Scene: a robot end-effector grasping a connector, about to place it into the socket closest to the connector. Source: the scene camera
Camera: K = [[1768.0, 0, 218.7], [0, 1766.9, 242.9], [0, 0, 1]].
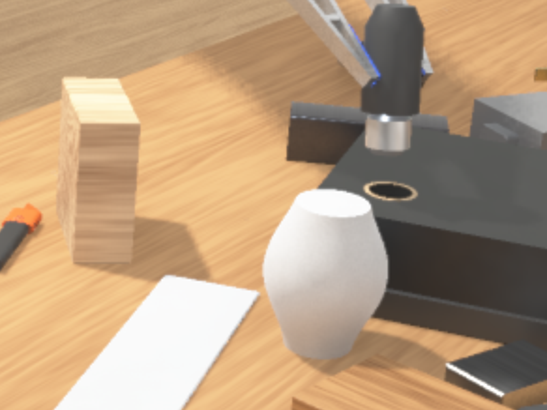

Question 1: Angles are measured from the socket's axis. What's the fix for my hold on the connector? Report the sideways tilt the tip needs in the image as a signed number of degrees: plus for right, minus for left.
-4°

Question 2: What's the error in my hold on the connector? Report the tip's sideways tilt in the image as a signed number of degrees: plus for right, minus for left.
4°

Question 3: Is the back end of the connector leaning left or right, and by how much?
Left, 4°

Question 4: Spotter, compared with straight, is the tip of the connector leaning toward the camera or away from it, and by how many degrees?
Toward the camera, 9°

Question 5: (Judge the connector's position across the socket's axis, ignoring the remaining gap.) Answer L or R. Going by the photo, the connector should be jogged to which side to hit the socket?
R

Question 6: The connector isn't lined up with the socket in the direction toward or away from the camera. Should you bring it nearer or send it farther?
Farther
